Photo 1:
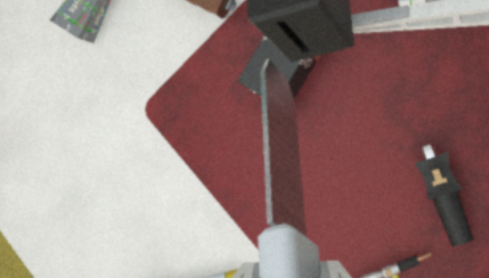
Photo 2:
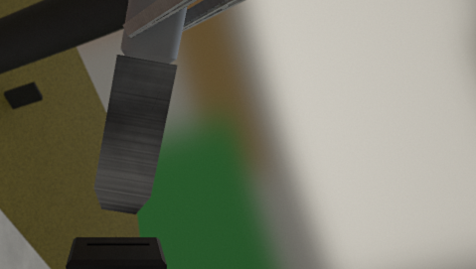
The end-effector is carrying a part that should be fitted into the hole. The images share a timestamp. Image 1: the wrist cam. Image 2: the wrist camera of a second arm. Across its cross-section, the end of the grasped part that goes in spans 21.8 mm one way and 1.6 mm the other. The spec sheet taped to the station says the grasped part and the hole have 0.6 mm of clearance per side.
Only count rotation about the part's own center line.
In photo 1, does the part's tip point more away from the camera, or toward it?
Away
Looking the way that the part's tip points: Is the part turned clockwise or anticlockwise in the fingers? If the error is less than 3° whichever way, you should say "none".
Anticlockwise
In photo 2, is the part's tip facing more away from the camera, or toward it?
Away
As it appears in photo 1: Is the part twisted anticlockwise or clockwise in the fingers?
Anticlockwise
